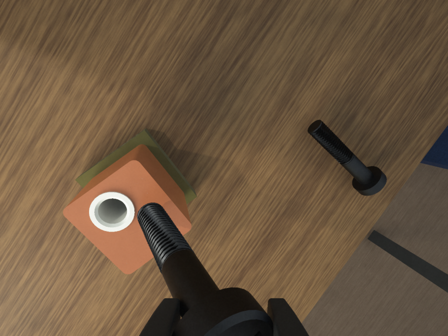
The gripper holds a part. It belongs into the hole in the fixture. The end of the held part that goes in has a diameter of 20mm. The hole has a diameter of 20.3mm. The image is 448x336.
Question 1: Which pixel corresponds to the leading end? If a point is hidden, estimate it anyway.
[150, 214]
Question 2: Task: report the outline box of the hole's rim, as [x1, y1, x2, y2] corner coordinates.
[97, 199, 126, 224]
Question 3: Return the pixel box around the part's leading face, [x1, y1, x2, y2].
[137, 202, 163, 225]
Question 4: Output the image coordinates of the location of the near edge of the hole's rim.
[115, 199]
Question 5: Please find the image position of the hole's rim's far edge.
[108, 224]
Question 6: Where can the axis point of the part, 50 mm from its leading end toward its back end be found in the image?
[172, 252]
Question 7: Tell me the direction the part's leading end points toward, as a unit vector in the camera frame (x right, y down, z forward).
[-0.48, -0.29, 0.83]
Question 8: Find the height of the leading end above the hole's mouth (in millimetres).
10.4 mm
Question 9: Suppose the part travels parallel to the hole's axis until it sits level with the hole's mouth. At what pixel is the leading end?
[151, 208]
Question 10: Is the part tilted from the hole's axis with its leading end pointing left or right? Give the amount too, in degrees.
left, 16.4°
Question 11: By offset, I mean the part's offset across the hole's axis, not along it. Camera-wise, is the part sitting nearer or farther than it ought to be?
nearer
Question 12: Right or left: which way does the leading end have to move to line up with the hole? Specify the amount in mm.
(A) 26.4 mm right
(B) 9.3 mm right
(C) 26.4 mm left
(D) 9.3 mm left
C
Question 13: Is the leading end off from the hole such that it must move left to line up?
yes
